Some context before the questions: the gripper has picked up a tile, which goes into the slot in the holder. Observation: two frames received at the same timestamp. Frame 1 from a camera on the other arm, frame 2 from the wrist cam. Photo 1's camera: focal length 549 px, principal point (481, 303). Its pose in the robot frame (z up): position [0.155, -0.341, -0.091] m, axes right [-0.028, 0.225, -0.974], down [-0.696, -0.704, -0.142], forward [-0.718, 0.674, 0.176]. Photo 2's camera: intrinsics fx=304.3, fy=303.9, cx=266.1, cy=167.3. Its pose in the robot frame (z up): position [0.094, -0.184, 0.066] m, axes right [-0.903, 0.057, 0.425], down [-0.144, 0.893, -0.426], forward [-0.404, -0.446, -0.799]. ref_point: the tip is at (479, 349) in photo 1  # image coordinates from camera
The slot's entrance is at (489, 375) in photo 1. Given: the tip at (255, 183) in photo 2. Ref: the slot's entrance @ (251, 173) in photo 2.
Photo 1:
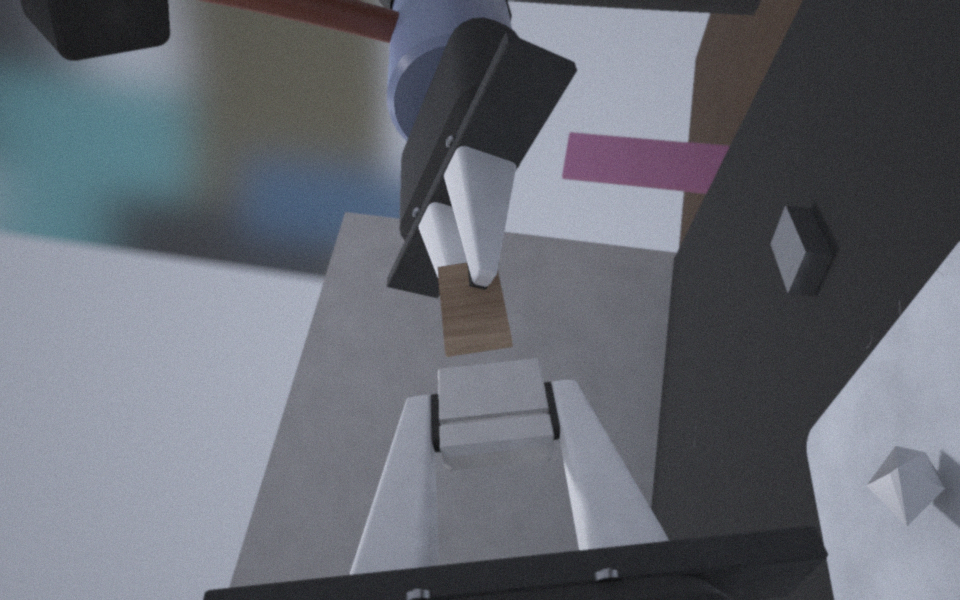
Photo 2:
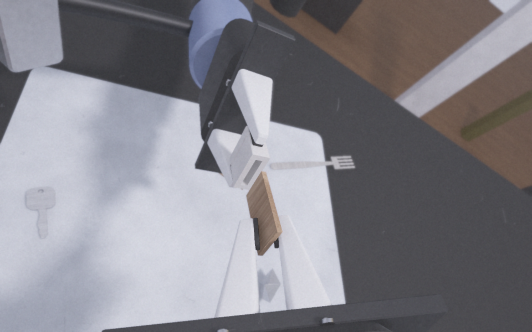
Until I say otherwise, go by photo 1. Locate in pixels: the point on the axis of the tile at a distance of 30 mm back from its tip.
(468, 277)

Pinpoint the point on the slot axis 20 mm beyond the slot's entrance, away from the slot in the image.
(483, 320)

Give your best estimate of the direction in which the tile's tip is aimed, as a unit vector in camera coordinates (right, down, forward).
[0.11, 0.71, -0.69]

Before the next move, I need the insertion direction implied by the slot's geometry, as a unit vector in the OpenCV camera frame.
[0.08, 0.71, -0.70]

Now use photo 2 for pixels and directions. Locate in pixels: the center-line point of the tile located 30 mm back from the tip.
(267, 233)

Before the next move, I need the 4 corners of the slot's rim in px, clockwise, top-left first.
(255, 159), (262, 161), (247, 185), (240, 184)

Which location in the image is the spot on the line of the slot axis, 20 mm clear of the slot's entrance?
(257, 203)

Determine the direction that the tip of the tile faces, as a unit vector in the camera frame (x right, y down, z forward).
[-0.20, -0.70, 0.69]

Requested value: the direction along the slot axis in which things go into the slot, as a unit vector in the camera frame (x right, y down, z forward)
[-0.18, -0.73, 0.66]

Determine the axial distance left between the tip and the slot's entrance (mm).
9.2 mm

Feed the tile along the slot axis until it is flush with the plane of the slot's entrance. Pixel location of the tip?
(252, 170)

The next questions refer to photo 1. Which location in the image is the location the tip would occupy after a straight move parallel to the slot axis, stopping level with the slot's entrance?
(481, 376)

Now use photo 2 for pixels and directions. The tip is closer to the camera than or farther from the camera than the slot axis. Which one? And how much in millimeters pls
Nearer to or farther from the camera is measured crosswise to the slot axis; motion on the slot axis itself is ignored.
Closer, 1.8 mm

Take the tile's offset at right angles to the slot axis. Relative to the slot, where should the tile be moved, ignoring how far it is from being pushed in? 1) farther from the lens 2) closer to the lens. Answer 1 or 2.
1

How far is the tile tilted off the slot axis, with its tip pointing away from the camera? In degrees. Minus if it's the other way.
2

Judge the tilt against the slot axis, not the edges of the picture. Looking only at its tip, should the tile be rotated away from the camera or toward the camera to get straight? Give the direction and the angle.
Toward the camera, 2°

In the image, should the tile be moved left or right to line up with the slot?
Left

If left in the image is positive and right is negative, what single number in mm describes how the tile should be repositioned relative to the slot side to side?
+1.2 mm

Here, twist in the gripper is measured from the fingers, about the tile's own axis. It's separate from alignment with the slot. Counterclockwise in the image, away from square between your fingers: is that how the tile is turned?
No

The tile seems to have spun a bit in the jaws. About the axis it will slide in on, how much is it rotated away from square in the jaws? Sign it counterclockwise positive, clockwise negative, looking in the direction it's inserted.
-30°
